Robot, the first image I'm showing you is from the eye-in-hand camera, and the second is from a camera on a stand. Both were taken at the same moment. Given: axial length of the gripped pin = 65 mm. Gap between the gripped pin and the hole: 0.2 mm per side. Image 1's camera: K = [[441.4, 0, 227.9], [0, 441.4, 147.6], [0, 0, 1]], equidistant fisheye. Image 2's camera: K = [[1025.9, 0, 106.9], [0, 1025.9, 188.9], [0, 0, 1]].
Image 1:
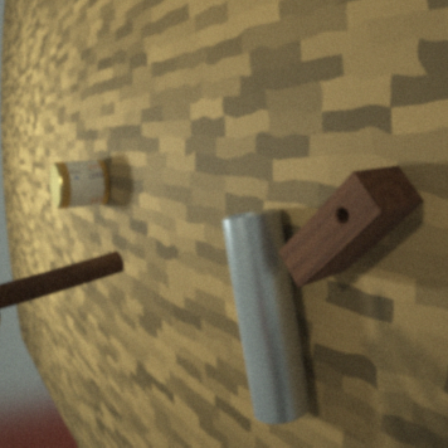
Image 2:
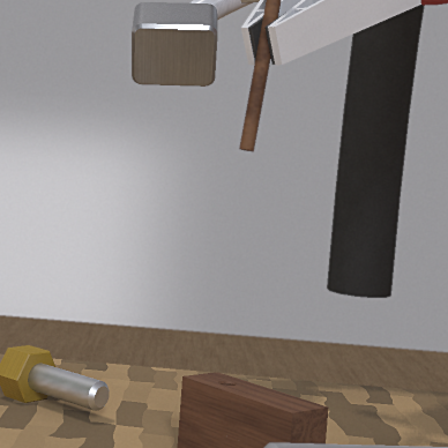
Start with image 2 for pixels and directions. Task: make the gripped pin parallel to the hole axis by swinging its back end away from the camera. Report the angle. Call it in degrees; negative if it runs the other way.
-6
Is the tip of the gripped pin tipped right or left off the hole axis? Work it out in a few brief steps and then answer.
Tip at (246, 150)
50 mm back along its center line: (271, 12)
If it were straight, that would be at (257, 8)
The difference has a component of 14.6 px right
At about 2.86 px/mm, that's 14.6 / 2.86 = 5.1 mm
Its back end leans asin(5.1 / 50) = 6° that way, so its tip points left
Final answer: left
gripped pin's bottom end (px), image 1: (118, 261)
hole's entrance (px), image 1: (342, 215)
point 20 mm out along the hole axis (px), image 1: (303, 224)
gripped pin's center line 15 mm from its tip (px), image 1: (62, 278)
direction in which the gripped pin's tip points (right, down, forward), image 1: [0.74, -0.15, 0.66]
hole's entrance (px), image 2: (227, 383)
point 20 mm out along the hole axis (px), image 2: (232, 327)
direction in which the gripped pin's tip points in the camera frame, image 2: [-0.18, 0.98, -0.04]
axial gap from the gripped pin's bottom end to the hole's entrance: 83.4 mm
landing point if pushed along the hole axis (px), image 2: (228, 382)
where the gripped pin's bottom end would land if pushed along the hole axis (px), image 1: (343, 217)
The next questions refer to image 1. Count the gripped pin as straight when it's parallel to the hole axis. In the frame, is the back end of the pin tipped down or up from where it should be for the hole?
down
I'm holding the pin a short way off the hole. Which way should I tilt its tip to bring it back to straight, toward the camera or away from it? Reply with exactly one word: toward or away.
toward
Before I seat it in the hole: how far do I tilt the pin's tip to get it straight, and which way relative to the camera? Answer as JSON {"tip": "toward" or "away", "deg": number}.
{"tip": "toward", "deg": 4}
